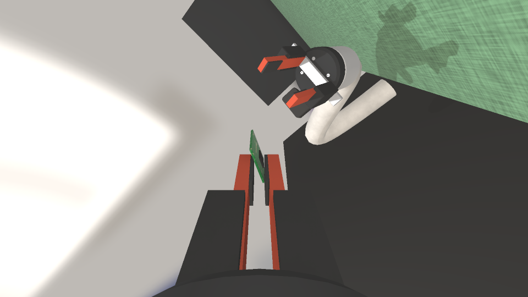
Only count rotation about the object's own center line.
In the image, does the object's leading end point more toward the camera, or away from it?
Away
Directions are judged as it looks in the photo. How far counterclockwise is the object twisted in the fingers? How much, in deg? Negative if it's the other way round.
+18.9
